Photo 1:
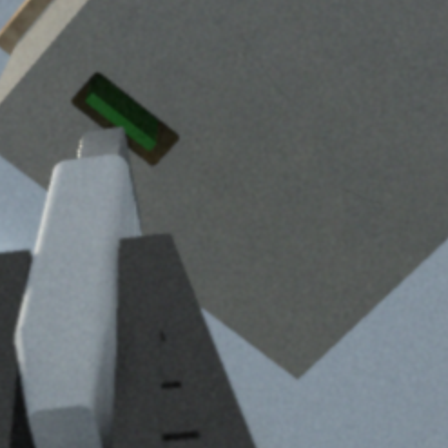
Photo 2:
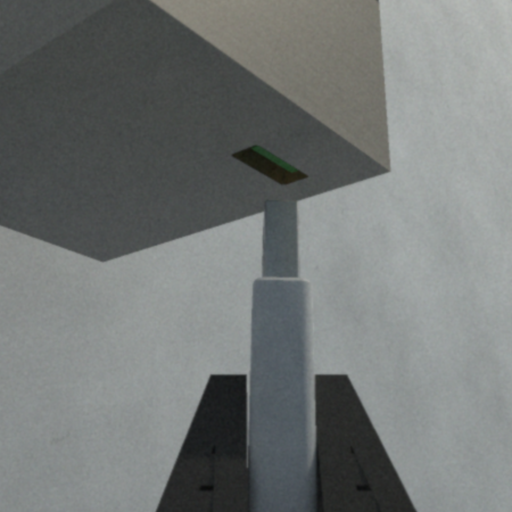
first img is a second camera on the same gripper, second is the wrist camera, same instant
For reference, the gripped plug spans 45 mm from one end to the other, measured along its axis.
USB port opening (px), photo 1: [125, 119]
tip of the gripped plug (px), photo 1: [112, 178]
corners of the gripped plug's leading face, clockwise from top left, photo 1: [81, 131], [123, 125], [142, 223], [102, 228]
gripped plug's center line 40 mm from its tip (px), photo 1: [80, 428]
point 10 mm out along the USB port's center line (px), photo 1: [120, 154]
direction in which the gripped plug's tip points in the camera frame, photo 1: [0.03, -0.41, 0.91]
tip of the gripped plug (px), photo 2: [279, 220]
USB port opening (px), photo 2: [270, 166]
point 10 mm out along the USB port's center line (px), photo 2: [269, 228]
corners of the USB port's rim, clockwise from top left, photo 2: [229, 155], [256, 144], [310, 176], [283, 185]
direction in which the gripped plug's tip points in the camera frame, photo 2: [0.03, -0.87, 0.50]
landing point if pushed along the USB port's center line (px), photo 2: [280, 157]
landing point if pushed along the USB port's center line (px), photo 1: [118, 142]

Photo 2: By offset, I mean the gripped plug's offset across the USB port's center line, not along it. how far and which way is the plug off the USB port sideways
1.4 mm right

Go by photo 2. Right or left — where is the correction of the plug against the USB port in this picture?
Left

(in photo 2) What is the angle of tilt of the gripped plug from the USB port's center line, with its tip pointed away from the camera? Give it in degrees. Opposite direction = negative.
3.4

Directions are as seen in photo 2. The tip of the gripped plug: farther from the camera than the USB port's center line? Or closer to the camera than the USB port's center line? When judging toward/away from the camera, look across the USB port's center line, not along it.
closer

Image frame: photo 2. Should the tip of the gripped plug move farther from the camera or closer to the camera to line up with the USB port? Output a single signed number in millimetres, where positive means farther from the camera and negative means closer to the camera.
2.7

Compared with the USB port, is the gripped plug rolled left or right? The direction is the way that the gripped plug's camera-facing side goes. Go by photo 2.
right

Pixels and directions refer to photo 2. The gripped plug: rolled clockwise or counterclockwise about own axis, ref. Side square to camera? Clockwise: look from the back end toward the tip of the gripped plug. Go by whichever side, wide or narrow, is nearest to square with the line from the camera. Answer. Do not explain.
clockwise
